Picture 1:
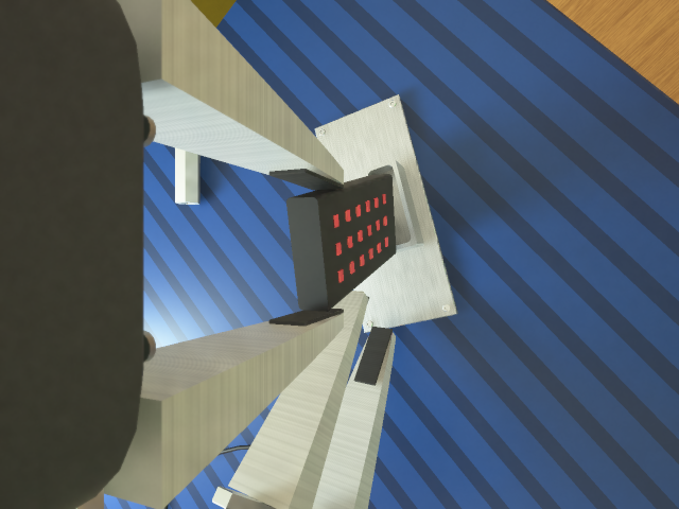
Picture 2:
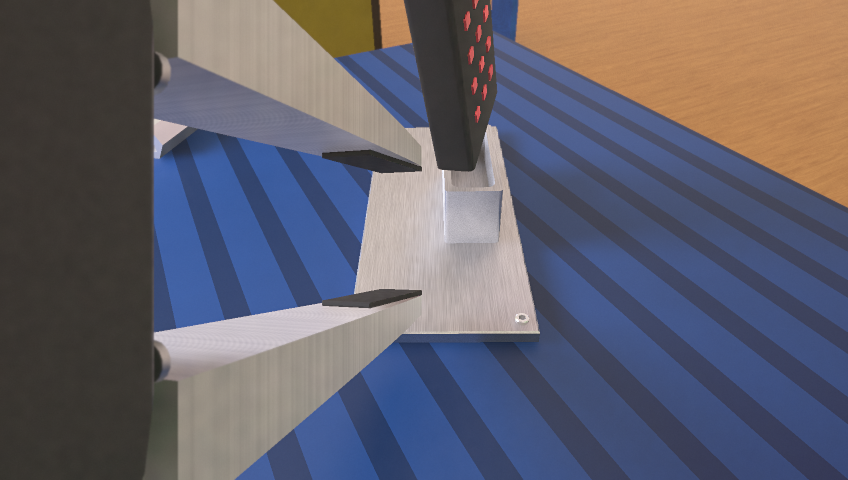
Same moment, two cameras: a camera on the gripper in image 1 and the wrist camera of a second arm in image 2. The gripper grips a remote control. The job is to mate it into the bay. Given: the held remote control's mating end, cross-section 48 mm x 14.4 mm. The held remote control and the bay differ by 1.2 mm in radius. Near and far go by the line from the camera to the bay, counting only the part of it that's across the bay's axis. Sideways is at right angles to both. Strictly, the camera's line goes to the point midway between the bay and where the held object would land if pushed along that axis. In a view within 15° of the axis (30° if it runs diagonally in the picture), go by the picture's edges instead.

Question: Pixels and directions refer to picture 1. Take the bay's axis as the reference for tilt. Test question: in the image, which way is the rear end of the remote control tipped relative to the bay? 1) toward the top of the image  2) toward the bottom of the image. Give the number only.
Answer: 2
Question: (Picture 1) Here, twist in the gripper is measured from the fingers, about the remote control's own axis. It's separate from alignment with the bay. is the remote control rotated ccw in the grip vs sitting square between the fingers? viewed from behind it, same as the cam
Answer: no
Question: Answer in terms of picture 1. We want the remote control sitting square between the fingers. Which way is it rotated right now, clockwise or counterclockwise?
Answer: Right now it's rotated clockwise, by 2.0°.
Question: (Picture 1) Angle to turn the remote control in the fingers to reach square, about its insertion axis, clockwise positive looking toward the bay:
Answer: -2.0°
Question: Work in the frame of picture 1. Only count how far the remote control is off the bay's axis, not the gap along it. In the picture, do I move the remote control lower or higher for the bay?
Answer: Move it higher in the picture.
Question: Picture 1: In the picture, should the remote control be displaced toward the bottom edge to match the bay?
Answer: No
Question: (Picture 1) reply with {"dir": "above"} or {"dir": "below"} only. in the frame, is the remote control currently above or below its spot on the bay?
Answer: {"dir": "below"}
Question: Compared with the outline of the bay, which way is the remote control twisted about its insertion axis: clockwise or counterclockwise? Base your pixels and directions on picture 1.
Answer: It's twisted clockwise.
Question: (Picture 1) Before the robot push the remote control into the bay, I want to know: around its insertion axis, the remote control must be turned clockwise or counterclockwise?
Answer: Counterclockwise
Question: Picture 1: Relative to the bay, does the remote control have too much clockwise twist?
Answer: Yes.
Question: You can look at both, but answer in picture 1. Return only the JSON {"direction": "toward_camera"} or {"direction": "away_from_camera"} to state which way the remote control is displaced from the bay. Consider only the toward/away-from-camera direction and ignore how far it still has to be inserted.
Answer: {"direction": "toward_camera"}
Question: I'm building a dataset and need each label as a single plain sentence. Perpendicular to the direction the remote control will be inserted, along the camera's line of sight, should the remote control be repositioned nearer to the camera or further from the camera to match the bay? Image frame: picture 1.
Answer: It should be repositioned further from the camera.
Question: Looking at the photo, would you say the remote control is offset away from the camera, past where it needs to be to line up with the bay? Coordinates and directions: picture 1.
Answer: No
